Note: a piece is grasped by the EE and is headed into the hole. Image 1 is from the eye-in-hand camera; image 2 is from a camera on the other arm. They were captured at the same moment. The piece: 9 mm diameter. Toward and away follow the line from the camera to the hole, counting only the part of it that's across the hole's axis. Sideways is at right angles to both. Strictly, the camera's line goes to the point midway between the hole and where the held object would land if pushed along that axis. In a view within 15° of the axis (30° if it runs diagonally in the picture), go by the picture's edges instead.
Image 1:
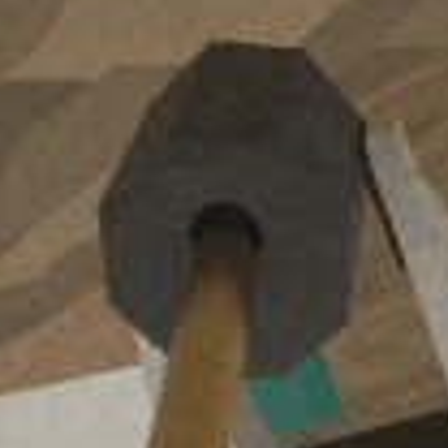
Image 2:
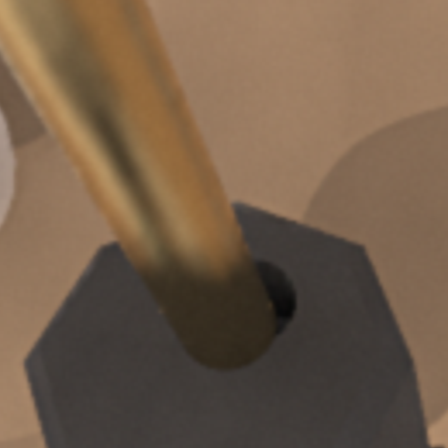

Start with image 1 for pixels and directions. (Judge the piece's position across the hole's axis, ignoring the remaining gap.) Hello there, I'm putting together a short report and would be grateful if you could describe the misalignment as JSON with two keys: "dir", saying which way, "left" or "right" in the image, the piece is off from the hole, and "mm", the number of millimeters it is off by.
{"dir": "right", "mm": 1.0}
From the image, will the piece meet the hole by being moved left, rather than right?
Yes
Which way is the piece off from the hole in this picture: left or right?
right
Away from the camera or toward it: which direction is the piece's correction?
Toward the camera.
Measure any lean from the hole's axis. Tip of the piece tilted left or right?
Left
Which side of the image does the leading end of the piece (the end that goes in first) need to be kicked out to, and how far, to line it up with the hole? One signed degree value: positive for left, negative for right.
-3°
